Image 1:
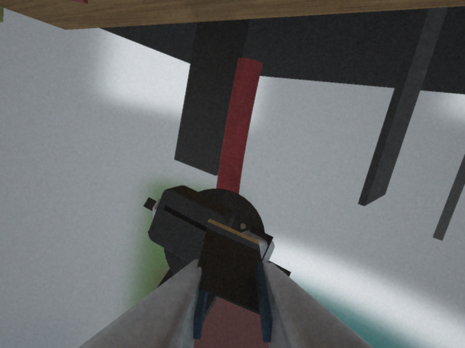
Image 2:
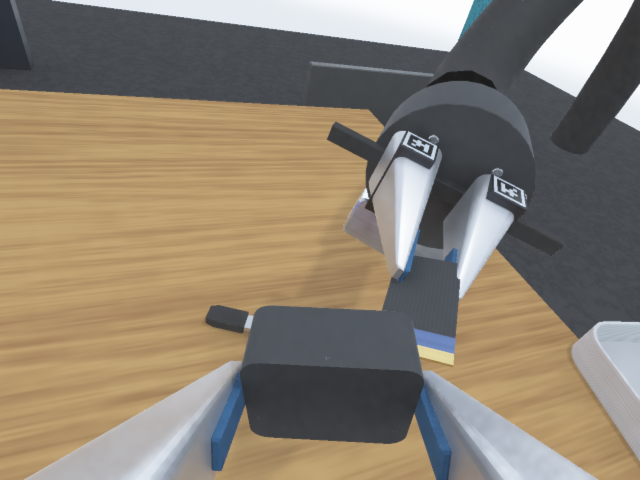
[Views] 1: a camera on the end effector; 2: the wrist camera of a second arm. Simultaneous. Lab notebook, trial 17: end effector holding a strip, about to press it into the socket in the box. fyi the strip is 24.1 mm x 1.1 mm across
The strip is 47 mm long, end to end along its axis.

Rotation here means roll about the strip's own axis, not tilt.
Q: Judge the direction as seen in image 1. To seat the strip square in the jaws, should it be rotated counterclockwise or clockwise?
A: counterclockwise
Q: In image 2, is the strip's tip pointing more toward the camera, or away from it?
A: toward
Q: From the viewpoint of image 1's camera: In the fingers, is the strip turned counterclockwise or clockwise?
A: clockwise
